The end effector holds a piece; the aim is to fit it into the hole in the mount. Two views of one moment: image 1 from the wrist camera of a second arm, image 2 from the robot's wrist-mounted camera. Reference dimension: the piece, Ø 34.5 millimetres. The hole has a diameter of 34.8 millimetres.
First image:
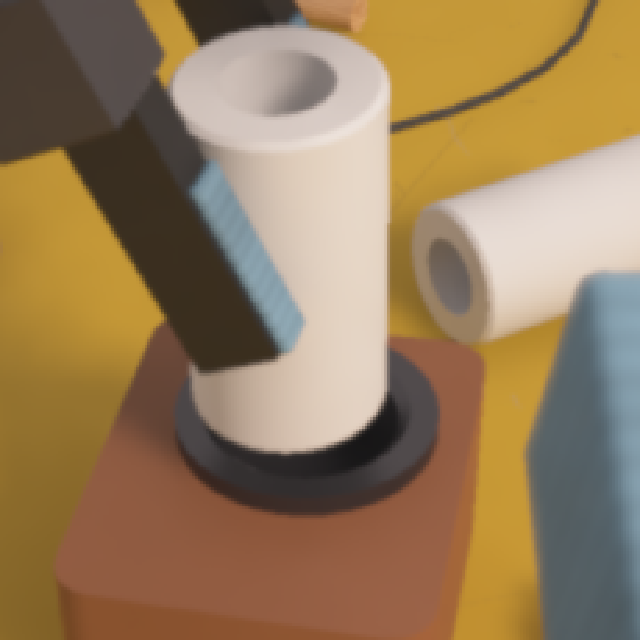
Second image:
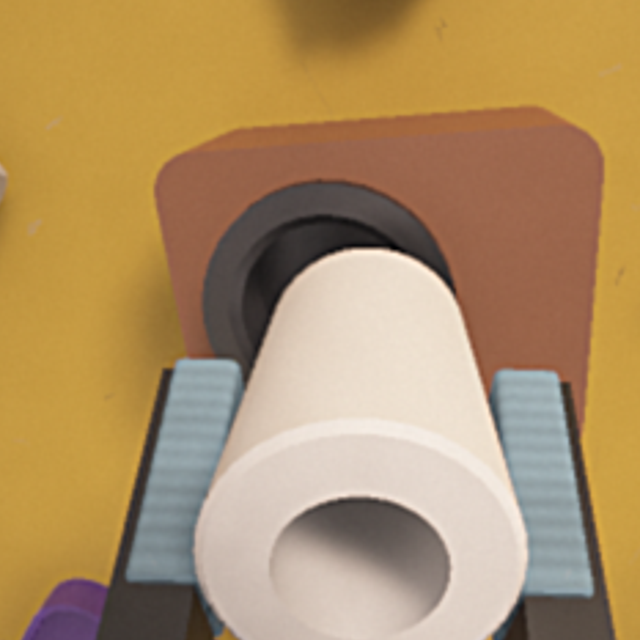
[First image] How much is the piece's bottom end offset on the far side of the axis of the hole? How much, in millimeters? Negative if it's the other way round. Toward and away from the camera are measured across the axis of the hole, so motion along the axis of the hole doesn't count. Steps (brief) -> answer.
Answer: The first image: tip at [288, 384], hole at [306, 408]
The second image: tip at [367, 346], hole at [328, 318]
Let g be the gap along the axis, d the offset away from the first image's camera, and s the offset to the right in the first image
s ≈ -3.2 mm
In the first image it looks 4.3 mm out along the axis: 0.77 g + 0.64 d = 4.3
In the second image it looks 8.2 mm across the axis (right is positive): -0.81 d - 0.59 s = 8.2
Solving: g = 12.1 mm, d = -7.8 mm
Answer: -7.8

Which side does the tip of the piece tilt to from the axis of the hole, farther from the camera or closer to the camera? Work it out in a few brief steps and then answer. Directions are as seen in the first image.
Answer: If it were straight, the piece would be seen about 51° from end-on
It's seen about 48° from end-on
Its tail end leans 51 - 48 = 3° closer to the camera, so its tip points farther from the camera
Answer: Farther
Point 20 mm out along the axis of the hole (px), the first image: [305, 322]
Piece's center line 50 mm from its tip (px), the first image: [279, 151]
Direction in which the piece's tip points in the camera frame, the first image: [0.08, 0.71, 0.70]
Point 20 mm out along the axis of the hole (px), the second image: [314, 357]
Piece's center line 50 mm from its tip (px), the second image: [362, 502]
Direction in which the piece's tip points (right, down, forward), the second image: [0.02, -0.50, 0.87]
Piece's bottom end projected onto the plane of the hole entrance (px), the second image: [372, 323]
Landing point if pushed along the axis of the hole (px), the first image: [289, 436]
